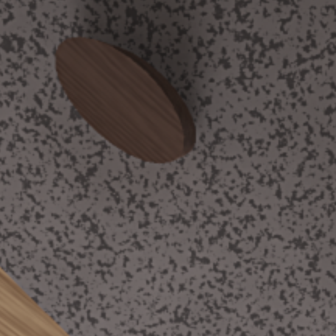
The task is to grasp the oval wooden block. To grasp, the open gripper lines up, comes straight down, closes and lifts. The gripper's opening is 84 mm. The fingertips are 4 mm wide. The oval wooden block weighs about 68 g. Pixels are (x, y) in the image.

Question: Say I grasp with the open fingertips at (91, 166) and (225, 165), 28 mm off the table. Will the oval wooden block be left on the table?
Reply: Yes.
